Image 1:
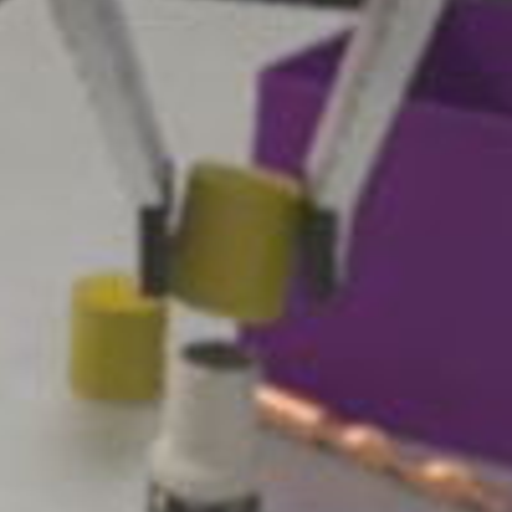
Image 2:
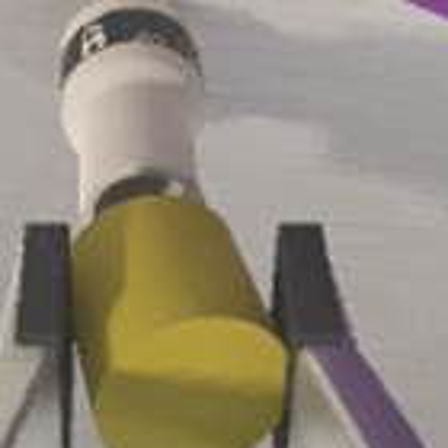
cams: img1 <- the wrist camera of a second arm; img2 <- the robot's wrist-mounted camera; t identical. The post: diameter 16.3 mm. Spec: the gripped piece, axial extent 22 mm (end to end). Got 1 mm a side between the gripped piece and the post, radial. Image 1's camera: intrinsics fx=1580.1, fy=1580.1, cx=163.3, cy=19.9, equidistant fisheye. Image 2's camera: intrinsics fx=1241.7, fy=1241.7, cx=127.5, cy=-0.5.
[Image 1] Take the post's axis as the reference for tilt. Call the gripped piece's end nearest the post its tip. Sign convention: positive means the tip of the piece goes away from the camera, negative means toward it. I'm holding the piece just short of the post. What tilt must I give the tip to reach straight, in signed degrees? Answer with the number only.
6
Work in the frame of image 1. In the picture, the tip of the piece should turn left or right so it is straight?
right
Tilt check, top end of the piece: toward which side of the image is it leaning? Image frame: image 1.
Right
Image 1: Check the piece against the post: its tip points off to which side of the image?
Left
